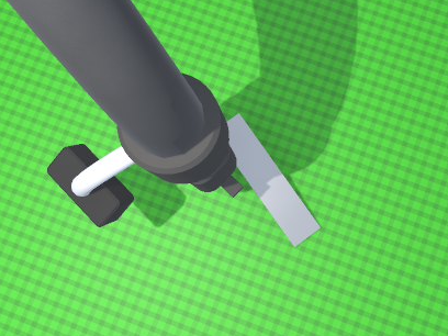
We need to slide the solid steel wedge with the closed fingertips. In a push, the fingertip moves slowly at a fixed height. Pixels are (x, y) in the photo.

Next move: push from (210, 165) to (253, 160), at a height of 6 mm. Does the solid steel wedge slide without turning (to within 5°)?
No.
